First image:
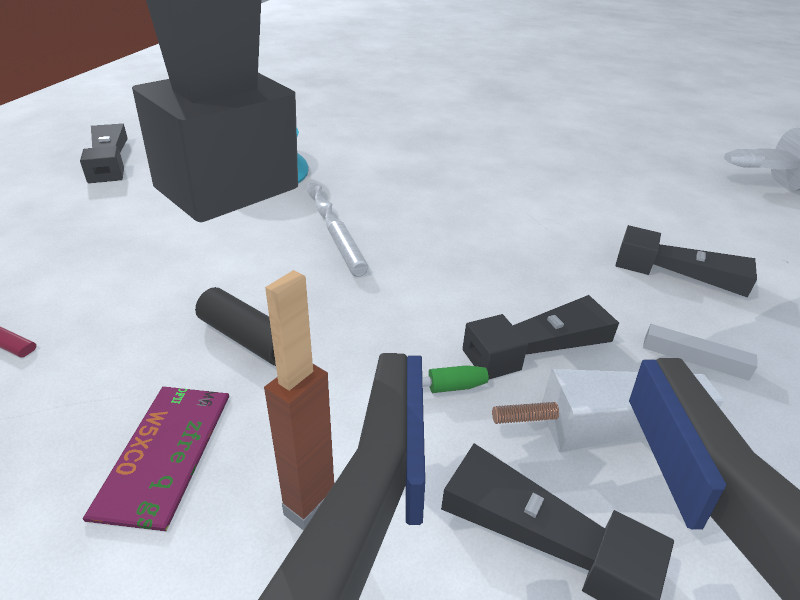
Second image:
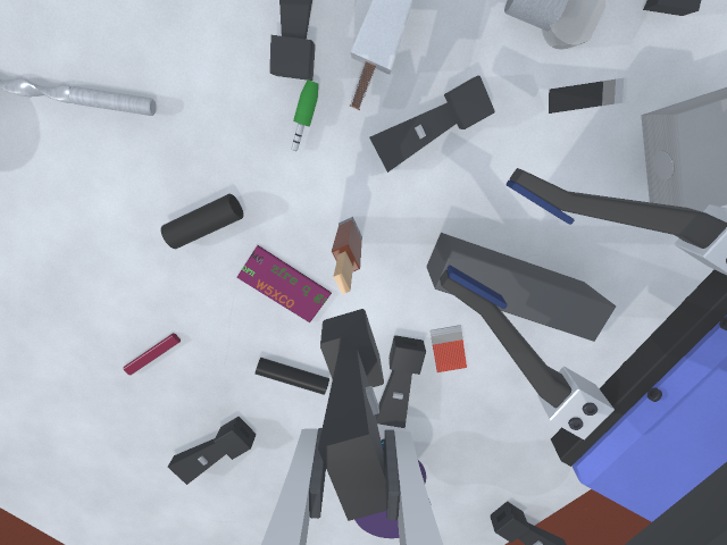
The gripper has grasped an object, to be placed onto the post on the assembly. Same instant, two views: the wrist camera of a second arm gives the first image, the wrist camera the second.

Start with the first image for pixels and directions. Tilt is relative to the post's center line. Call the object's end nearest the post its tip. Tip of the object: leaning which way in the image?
Left
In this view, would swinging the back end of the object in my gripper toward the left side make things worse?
No
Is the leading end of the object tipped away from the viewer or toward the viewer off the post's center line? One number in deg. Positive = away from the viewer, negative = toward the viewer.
3
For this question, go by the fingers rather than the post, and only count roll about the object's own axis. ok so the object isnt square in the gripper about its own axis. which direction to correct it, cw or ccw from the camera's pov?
cw
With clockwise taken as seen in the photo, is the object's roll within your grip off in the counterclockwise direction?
Yes
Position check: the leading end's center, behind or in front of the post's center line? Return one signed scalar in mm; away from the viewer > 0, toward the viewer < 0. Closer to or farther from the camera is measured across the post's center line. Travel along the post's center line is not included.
-6.8
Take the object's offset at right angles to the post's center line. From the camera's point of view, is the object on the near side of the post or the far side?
The near side.
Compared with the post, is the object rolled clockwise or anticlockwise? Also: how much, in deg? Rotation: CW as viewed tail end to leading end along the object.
8° clockwise
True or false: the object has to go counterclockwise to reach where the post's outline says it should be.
True.
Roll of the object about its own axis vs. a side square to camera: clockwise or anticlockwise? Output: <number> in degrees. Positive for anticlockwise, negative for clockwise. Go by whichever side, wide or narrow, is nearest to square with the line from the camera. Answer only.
29
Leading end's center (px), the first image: (227, 186)
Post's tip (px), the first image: (285, 281)
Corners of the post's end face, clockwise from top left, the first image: (265, 287), (293, 269), (305, 276), (277, 293)
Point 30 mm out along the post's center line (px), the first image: (270, 141)
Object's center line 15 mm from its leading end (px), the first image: (216, 97)
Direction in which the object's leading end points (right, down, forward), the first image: [-0.10, 0.76, 0.64]
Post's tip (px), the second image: (341, 284)
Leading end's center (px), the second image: (351, 338)
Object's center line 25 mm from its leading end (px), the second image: (353, 381)
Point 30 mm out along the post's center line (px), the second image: (335, 319)
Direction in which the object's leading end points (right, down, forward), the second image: [-0.05, -0.32, 0.95]
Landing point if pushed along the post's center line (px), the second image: (354, 306)
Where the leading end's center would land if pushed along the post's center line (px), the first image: (247, 306)
